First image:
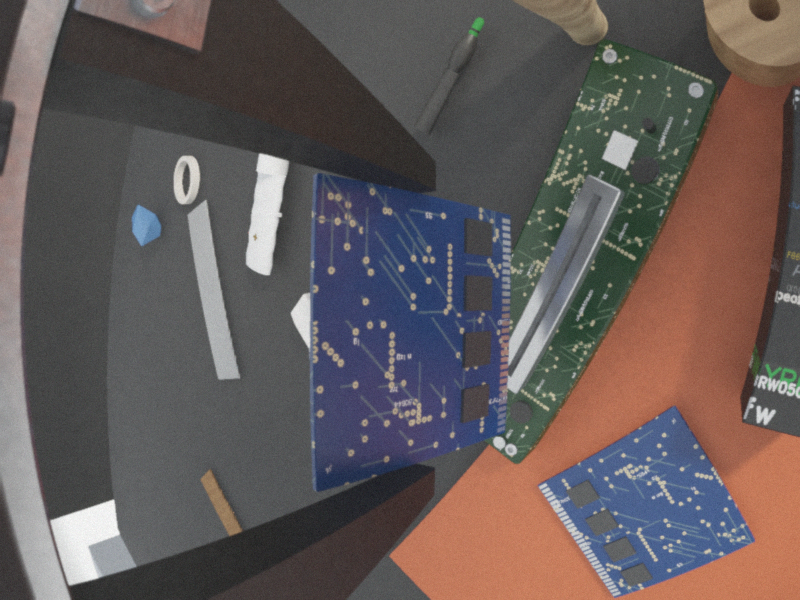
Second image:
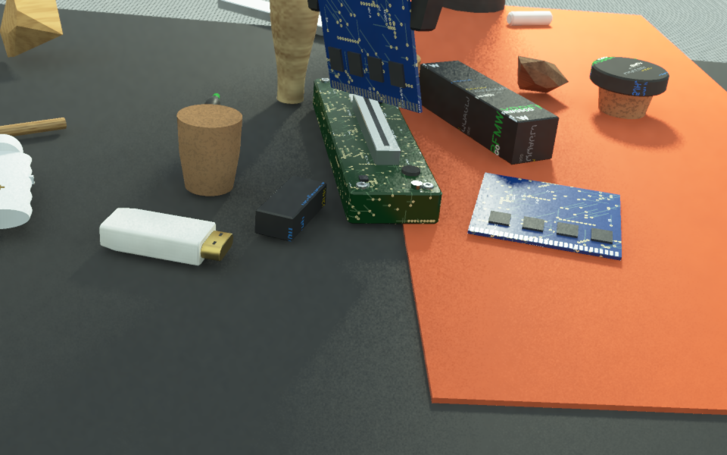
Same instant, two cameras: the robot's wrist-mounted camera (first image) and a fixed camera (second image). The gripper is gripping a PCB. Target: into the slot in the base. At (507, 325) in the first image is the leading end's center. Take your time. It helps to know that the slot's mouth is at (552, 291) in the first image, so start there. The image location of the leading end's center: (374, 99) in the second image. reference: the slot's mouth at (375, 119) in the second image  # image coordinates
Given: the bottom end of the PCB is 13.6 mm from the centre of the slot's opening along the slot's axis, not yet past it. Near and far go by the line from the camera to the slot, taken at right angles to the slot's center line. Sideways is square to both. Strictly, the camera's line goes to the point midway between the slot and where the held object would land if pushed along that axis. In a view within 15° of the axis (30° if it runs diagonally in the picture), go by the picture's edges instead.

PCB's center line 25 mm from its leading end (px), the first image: (447, 329)
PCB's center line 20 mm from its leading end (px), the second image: (368, 55)
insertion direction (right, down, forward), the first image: [0.63, -0.13, 0.77]
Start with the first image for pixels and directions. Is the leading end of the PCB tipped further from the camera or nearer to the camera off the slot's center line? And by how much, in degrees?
5.7° nearer
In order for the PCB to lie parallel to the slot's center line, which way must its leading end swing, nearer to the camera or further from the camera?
further
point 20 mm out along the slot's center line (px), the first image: (525, 301)
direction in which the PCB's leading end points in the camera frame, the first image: [0.75, 0.01, 0.67]
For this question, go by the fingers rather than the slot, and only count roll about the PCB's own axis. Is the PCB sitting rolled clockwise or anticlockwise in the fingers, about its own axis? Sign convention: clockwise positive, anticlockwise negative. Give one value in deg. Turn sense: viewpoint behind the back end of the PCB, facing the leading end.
0.9
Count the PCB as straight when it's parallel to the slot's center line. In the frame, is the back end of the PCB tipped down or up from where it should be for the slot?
up
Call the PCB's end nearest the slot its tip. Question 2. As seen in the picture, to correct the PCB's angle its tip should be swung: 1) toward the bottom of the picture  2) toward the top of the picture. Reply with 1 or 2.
2
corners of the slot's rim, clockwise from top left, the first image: (594, 193), (601, 197), (511, 377), (505, 372)
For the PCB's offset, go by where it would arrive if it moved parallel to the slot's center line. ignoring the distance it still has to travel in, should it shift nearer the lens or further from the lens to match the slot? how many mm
nearer the lens, 10.7 mm
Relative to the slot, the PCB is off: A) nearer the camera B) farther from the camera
B
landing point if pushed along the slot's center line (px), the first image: (526, 317)
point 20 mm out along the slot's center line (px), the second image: (379, 77)
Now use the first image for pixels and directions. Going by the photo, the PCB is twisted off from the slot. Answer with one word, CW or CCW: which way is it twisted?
CCW
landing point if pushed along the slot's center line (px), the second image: (371, 128)
